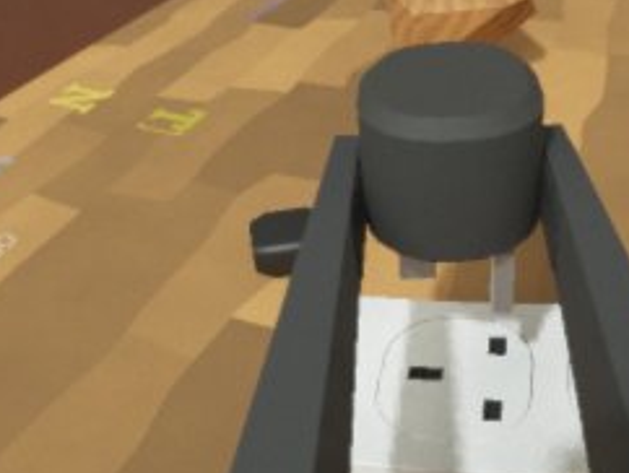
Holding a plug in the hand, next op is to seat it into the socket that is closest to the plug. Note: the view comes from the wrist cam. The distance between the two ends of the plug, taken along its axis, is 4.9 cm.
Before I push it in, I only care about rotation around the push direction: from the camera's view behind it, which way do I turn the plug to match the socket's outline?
Clockwise

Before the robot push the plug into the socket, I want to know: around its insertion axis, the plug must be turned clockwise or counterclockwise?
Clockwise

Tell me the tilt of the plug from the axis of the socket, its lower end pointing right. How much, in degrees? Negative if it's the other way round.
0

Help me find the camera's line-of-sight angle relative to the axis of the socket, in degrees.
42°

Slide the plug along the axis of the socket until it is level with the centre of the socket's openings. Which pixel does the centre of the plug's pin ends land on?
[455, 377]

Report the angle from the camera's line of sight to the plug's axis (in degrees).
49°

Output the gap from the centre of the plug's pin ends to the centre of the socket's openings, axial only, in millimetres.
34.8 mm

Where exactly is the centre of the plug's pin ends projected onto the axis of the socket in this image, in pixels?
[453, 271]

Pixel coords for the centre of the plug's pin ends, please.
[452, 273]

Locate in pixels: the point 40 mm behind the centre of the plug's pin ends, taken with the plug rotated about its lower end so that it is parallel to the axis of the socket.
[448, 115]

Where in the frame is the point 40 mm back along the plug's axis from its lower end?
[450, 115]

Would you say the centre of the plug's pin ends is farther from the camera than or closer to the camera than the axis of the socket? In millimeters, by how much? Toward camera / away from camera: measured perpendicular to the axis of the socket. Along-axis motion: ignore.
Closer, 0.6 mm

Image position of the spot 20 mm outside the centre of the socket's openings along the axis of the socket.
[455, 319]

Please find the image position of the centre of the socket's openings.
[456, 375]
